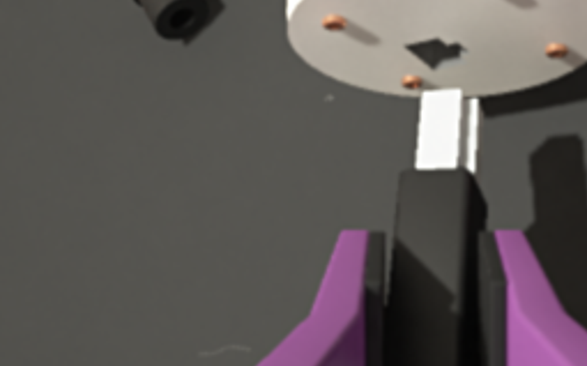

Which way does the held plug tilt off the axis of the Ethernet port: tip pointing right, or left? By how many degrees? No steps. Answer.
Right, 5°
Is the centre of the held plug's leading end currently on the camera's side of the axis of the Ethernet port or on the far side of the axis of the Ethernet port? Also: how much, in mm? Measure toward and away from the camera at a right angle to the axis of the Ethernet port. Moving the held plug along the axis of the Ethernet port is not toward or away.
Far side, 1.1 mm
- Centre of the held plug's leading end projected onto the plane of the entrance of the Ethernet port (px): (448, 56)
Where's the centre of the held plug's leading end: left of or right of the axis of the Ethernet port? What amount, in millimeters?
Right, 2.3 mm
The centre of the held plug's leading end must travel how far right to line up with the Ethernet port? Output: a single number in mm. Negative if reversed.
-2.3
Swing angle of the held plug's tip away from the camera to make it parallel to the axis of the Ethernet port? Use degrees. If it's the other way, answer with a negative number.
-8
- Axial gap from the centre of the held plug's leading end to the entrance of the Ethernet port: 9.7 mm
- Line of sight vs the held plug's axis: 60°
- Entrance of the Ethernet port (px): (435, 54)
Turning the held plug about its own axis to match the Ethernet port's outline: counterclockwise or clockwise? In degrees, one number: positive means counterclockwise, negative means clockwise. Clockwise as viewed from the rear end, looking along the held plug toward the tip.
+12
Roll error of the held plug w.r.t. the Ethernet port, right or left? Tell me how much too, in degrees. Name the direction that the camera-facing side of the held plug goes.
Right, 12°
